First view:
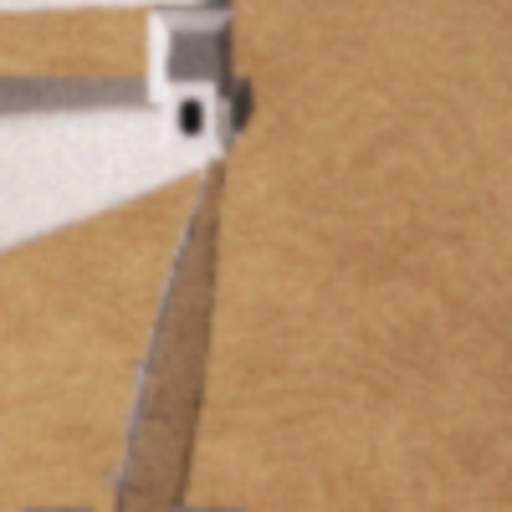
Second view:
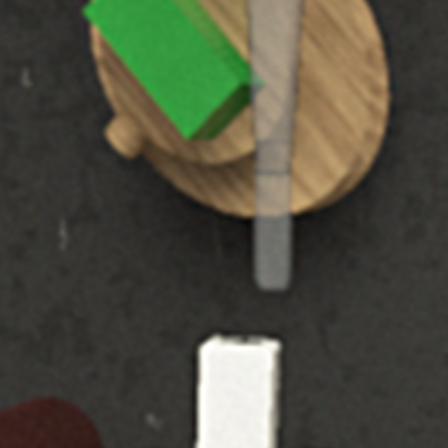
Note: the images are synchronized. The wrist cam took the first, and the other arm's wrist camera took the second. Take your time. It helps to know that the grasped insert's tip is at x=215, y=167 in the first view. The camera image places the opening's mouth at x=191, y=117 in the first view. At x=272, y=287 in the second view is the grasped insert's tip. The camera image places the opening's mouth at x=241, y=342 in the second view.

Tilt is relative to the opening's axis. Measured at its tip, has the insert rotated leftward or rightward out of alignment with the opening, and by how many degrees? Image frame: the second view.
Rightward, 2°
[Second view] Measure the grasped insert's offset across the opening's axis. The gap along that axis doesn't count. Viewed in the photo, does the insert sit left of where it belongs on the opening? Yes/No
No
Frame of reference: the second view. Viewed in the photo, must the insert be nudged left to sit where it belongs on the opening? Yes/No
Yes
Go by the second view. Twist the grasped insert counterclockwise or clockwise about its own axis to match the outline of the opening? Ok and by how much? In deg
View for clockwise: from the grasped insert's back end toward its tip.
Hard to tell from this view: probably between 14 degrees clockwise and 17 degrees counterclockwise. I'd look again from closer, or from another side.
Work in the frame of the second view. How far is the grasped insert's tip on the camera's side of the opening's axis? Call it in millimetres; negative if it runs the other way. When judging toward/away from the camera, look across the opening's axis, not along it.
-1.8
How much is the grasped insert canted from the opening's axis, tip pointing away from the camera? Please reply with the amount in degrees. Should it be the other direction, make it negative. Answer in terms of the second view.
5
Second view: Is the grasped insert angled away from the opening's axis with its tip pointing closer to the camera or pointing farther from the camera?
farther
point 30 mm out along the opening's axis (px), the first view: x=189, y=275
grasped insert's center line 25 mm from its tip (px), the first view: x=189, y=298
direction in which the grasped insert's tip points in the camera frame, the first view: [0.09, -0.59, 0.80]
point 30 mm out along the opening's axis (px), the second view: x=253, y=20
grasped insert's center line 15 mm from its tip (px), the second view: x=273, y=130
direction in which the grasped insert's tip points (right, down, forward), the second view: [-0.02, 0.93, 0.36]
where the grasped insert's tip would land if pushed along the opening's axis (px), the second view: x=270, y=341
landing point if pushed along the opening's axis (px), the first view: x=214, y=142
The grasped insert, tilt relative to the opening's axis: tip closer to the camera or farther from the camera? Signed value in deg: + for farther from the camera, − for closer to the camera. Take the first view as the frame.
1
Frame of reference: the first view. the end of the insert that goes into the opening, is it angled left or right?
right
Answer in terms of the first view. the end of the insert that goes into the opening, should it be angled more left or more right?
left
